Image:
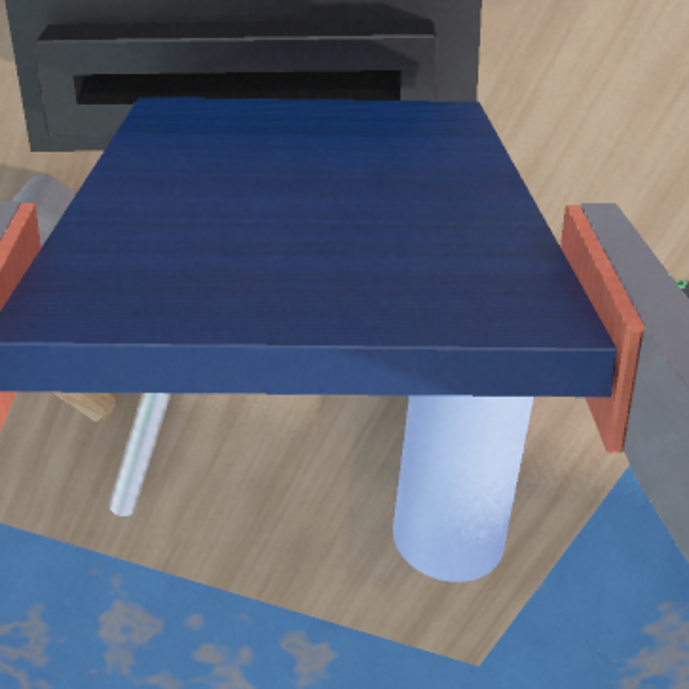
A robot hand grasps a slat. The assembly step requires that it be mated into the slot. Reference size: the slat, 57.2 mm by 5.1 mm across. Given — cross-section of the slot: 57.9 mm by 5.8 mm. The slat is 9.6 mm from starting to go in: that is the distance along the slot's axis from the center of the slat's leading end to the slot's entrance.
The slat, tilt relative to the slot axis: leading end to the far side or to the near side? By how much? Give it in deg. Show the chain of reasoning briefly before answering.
Leading end at [309, 113]
50 mm back along its center line: [304, 227]
If it were straight, that would be at [297, 282]
The difference has a component of 52.9 px to the near side
At about 6.84 px/mm, that's 52.9 / 6.84 = 7.7 mm
Its back end leans asin(7.7 / 50) = 9° that way, so its leading end points to the far side
Answer: Far side, 9°
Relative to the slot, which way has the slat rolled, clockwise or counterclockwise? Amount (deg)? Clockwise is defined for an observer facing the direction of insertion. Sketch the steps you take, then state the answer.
Across its leading end, its midline runs from [139, 111] to [478, 115]
Matched to the slot, that would run from [139, 117] to [478, 110]
So it's rolled about 2° clockwise
Answer: Clockwise, 2°
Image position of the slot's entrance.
[237, 87]
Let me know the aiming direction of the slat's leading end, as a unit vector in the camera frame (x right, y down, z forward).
[-0.01, -0.31, 0.95]
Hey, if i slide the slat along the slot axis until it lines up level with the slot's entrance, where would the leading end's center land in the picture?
[310, 90]
